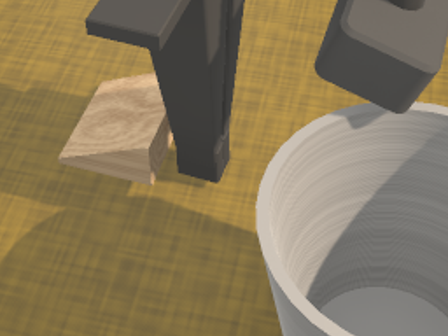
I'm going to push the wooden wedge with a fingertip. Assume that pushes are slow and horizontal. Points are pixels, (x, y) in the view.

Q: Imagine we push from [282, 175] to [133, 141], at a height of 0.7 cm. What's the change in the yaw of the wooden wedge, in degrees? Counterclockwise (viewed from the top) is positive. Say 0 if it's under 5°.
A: -17
